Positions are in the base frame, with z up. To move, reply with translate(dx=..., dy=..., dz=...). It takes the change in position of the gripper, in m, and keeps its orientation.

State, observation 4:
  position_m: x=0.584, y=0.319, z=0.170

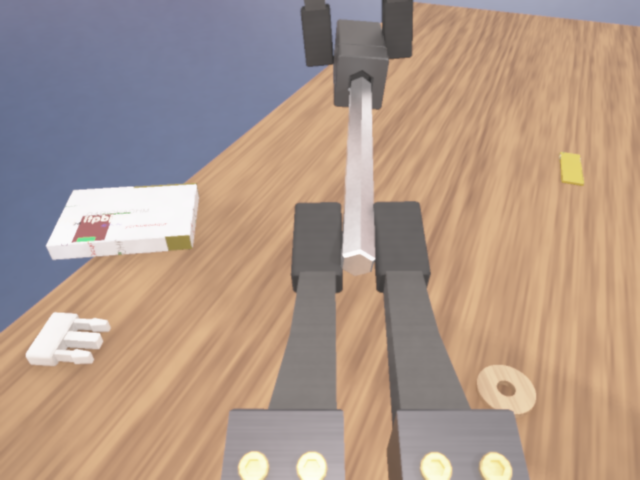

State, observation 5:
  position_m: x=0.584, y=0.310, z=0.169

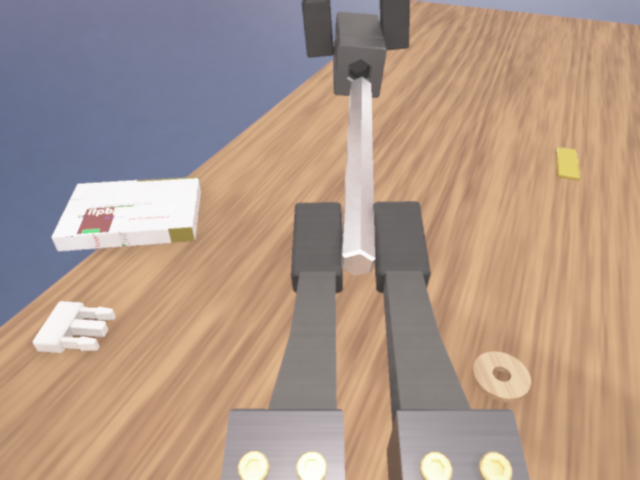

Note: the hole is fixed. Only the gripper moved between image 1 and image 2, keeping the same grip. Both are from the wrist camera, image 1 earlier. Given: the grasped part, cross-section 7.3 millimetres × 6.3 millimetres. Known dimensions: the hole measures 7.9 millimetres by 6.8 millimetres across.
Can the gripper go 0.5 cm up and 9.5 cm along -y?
translate(dx=0.000, dy=-0.095, dz=0.005)
